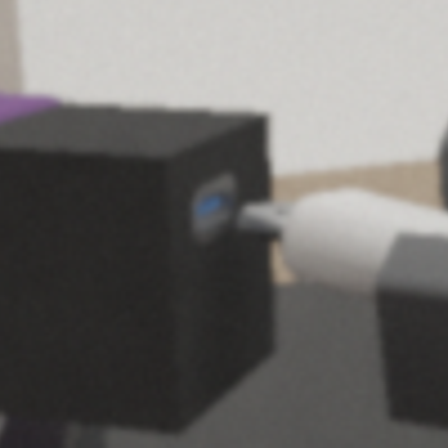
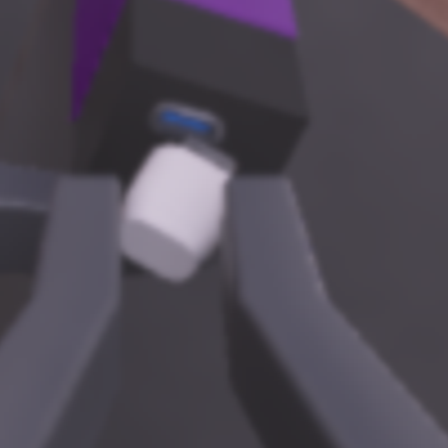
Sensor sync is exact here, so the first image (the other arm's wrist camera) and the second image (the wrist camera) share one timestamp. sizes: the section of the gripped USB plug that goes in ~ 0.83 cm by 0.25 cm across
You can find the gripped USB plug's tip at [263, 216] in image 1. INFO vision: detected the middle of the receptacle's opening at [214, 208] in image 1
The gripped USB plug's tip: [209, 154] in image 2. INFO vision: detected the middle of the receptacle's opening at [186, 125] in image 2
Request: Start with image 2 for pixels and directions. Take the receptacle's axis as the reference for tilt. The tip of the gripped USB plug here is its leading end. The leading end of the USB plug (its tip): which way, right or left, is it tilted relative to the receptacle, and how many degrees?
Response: Right, 19°
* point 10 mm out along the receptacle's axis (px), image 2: [189, 165]
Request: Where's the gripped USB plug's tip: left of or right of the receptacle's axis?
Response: right
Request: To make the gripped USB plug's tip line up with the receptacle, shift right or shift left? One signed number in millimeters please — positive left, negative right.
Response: 3
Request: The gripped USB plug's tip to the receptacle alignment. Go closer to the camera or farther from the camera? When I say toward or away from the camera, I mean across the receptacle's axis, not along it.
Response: closer
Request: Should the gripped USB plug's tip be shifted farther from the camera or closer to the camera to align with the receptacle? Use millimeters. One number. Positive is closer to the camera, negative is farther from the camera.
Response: 3
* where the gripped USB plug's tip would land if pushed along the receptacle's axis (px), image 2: [207, 140]
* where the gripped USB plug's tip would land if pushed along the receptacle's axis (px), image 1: [229, 213]
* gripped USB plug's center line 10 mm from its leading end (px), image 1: [346, 239]
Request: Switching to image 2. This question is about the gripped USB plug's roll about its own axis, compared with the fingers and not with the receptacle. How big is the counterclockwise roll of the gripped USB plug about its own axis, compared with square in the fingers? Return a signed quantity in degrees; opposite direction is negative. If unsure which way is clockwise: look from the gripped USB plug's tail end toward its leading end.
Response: -24
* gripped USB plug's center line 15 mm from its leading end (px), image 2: [177, 211]
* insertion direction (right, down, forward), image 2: [0.00, -0.62, 0.79]
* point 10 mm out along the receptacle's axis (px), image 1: [314, 215]
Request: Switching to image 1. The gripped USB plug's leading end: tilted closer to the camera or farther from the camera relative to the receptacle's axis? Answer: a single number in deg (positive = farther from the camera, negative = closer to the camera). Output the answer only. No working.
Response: 17
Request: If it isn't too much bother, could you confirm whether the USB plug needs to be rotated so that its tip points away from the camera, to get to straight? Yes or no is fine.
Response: No
